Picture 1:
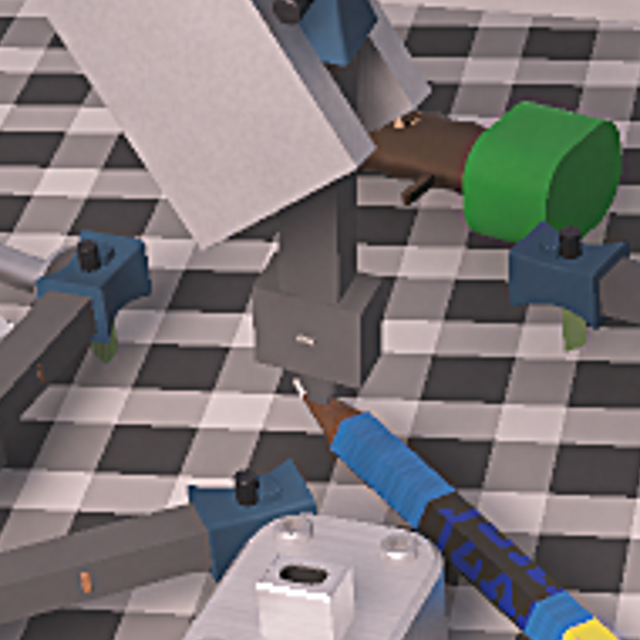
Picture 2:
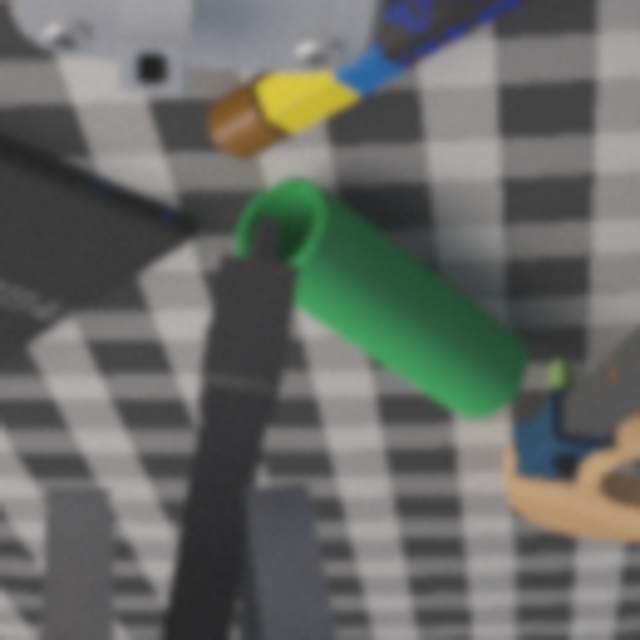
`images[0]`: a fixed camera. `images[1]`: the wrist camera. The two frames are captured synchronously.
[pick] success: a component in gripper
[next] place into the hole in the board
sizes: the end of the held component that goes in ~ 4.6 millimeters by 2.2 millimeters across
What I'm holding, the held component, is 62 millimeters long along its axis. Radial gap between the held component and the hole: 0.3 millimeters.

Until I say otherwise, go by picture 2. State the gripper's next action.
Swing the component's rear end 6° right and 7° to the near side, pivoting on its tip. Shift the component 11.3 mm left and 1.1 mm to the far side. Then push it straight in.

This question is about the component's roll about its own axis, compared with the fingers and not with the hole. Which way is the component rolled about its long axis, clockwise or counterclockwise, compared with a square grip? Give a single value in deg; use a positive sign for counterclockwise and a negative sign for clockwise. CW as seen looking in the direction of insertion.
1

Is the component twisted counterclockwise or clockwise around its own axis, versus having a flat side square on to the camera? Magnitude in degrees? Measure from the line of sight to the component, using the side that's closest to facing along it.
Unclear from this view: somewhere between 18° clockwise and 22° counterclockwise. I'd look again from closer, or from another side.
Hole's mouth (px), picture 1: (303, 574)
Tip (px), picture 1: (319, 400)
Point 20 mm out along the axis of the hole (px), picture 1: (286, 426)
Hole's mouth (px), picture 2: (151, 69)
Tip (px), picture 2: (268, 219)
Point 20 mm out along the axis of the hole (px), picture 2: (134, 257)
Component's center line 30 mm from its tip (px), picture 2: (211, 551)
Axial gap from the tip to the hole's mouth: 15.9 mm
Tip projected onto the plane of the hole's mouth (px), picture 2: (274, 70)
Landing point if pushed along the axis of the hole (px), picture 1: (331, 515)

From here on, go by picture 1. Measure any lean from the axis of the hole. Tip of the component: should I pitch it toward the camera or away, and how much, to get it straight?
Toward, 9°
